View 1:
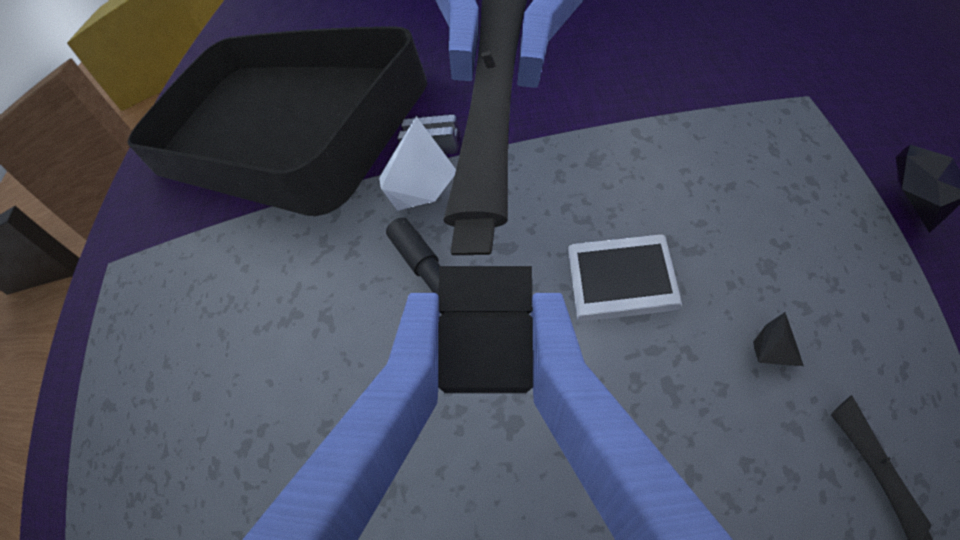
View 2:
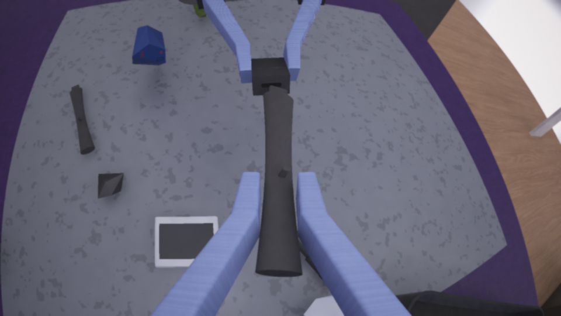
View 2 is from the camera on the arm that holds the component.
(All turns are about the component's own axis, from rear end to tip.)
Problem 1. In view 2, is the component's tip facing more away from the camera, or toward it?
Away
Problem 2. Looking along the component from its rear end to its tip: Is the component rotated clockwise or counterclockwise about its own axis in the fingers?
Clockwise
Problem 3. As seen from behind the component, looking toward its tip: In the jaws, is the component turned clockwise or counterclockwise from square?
Clockwise
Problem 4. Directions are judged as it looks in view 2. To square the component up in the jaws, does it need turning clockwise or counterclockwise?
Counterclockwise
